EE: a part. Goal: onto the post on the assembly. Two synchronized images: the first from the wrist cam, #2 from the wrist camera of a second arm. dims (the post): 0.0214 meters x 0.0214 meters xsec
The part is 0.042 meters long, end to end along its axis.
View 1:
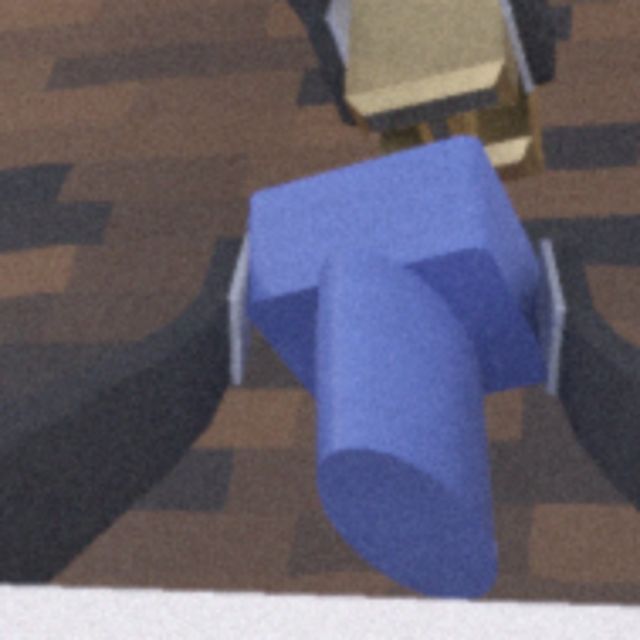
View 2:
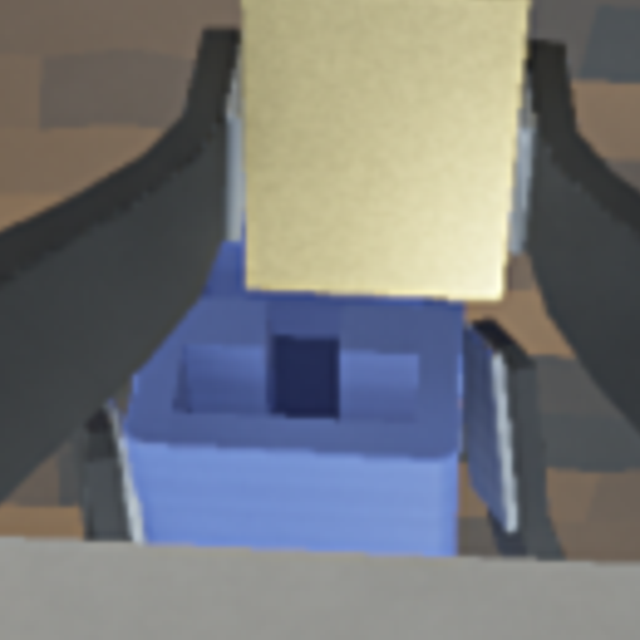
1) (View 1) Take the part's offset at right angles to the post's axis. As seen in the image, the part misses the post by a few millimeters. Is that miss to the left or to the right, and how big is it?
To the left, 5.9 mm
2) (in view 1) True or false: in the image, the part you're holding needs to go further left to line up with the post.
False
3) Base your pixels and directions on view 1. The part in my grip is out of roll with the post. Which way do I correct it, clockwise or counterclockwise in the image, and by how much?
Clockwise, by 2.2°.
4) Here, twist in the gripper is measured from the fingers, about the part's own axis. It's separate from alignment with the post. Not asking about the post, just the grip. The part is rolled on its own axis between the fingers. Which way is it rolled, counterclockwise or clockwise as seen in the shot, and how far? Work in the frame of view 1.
Counterclockwise, 21.5°
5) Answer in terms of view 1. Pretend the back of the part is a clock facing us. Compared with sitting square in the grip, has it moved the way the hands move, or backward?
It has moved backward, 21.5°.
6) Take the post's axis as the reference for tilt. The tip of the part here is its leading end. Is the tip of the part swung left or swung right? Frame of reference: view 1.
It's swung left.
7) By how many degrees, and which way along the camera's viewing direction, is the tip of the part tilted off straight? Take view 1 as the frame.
3.0° toward the camera
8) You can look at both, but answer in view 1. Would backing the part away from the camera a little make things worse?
Yes
